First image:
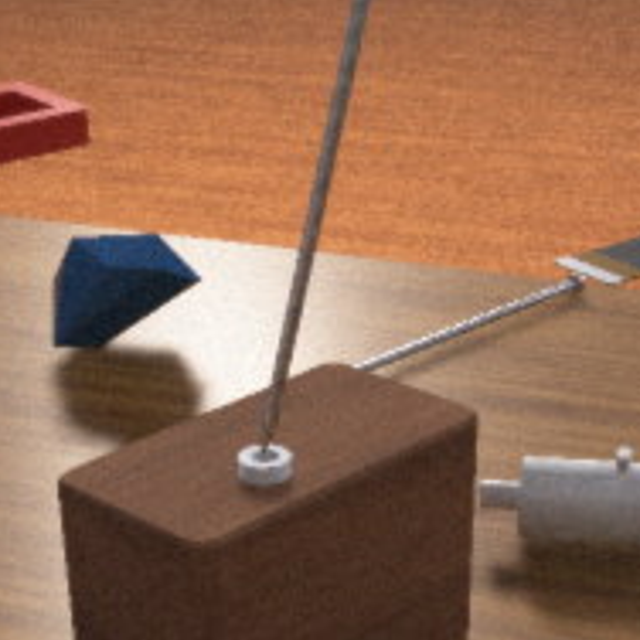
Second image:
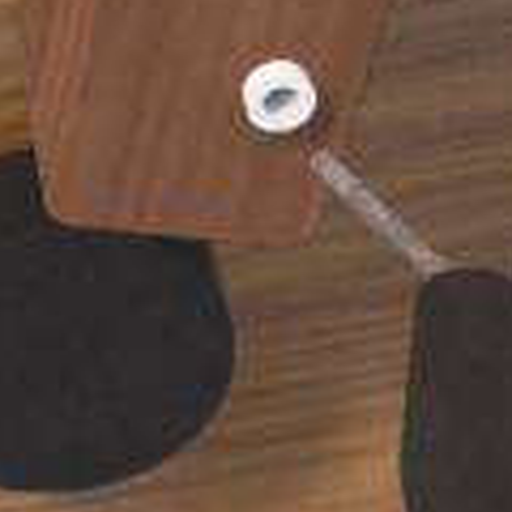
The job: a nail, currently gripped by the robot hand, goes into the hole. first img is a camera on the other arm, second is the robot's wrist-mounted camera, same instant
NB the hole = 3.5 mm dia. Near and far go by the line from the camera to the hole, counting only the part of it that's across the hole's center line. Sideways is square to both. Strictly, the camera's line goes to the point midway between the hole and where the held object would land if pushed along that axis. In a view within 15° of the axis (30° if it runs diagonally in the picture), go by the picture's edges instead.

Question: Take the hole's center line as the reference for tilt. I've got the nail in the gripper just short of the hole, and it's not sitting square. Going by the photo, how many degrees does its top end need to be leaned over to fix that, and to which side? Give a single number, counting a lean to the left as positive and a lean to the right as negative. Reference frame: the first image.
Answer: 14°
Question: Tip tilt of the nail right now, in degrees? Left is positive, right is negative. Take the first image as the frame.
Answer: +14°
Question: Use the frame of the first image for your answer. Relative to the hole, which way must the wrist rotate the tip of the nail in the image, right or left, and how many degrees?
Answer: Right, 14 degrees
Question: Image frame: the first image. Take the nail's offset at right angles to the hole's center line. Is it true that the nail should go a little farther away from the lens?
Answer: Yes
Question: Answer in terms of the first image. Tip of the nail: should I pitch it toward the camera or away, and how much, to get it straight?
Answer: Away, 16°
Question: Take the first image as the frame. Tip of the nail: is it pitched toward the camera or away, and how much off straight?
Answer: Toward, 16°
